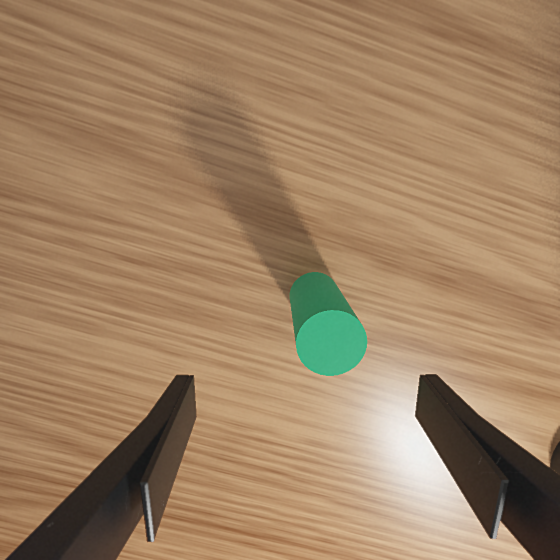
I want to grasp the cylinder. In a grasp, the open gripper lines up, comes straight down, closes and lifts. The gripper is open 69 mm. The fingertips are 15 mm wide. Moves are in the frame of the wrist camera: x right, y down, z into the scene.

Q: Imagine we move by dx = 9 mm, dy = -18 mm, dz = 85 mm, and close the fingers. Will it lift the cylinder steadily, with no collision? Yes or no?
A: Yes

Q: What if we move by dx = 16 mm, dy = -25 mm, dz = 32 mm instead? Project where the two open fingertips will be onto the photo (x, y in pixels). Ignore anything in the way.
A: (255, 306) and (425, 306)

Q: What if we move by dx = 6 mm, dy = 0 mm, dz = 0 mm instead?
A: (215, 395) and (436, 395)

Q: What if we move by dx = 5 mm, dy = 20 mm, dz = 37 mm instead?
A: (230, 414) and (394, 414)

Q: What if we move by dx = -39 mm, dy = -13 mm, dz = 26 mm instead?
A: (111, 340) and (290, 340)

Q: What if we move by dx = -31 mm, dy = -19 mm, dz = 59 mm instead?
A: (160, 315) and (303, 315)

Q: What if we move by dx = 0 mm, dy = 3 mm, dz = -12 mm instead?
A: (185, 421) and (433, 420)

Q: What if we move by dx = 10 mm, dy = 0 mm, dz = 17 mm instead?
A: (234, 380) and (425, 380)
